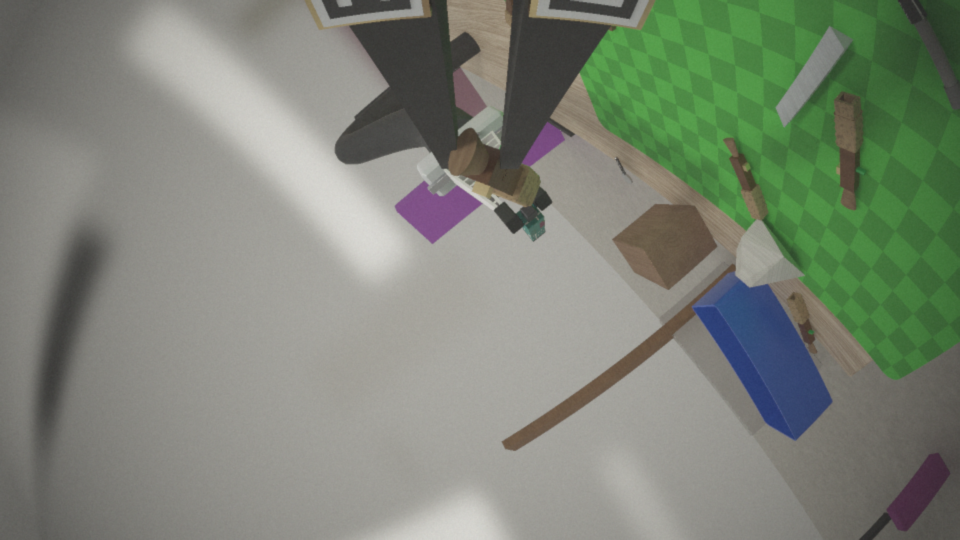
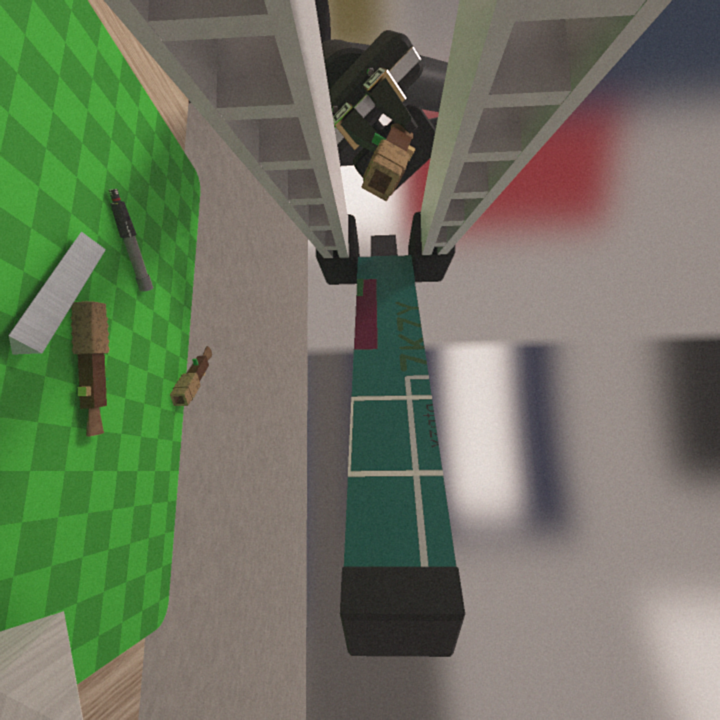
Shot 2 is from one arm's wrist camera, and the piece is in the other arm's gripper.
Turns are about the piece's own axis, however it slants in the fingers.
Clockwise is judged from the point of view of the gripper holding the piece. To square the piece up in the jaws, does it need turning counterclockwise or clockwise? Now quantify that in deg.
counterclockwise, 23°
